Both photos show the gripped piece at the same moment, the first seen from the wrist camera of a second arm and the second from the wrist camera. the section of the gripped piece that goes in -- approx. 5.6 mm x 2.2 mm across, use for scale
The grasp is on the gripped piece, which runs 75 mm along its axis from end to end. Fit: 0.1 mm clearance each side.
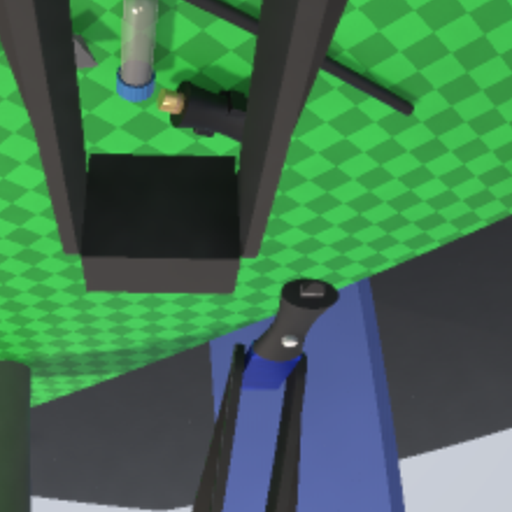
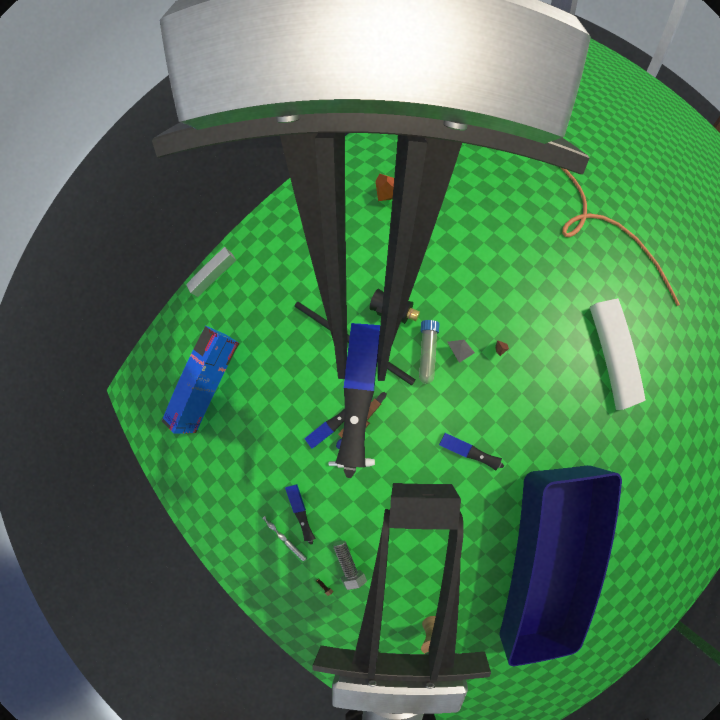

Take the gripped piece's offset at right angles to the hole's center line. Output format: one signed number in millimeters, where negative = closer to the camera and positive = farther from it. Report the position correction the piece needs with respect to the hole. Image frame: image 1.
-10
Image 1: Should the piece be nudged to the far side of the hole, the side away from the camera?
No
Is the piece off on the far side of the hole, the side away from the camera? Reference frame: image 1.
Yes
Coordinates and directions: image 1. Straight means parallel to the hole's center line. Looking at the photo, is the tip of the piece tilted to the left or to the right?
To the right.
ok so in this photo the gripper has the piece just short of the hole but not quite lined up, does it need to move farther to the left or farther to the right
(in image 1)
farther to the left
